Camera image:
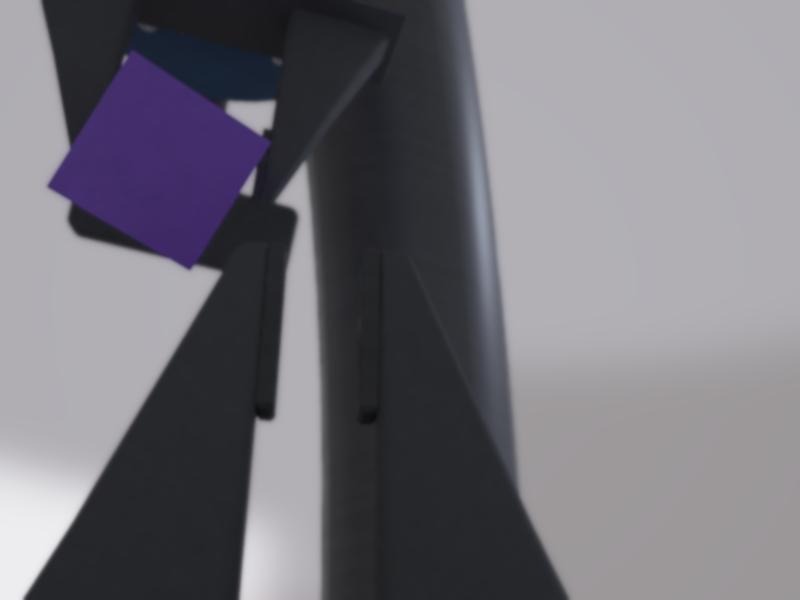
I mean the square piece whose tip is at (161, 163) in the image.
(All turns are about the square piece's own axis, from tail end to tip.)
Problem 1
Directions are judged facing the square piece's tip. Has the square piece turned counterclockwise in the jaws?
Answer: No
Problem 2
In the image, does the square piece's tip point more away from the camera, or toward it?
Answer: Toward
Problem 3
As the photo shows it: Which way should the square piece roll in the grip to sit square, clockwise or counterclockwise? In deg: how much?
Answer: Counterclockwise, 21 degrees
